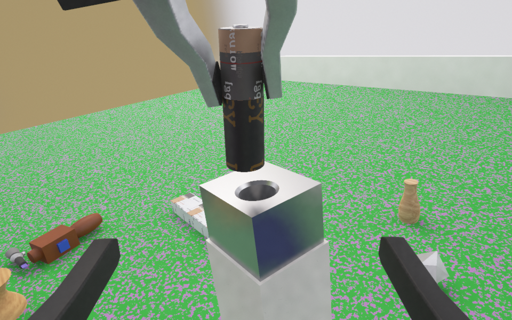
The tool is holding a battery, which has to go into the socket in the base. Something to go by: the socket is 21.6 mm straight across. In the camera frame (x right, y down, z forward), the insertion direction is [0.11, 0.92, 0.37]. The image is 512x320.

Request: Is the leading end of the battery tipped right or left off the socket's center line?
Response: Left
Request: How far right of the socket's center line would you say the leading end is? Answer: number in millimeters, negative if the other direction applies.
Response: -4.5
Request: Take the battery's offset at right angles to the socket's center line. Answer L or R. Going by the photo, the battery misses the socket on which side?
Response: L
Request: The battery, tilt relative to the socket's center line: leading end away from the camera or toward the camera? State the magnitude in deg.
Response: 3 deg away
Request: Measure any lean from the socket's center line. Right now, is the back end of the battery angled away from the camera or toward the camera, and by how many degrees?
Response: Toward the camera, 3 degrees
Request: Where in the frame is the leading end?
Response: (245, 164)
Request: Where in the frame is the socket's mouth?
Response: (256, 189)
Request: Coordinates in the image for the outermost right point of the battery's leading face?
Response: (264, 163)
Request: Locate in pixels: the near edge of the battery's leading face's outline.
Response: (246, 172)
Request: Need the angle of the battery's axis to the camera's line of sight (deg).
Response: 65
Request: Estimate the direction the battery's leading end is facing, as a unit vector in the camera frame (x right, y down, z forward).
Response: [0.02, 0.91, 0.41]
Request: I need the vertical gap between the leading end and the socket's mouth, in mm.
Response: 16.7
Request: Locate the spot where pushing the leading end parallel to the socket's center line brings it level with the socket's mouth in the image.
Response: (249, 191)
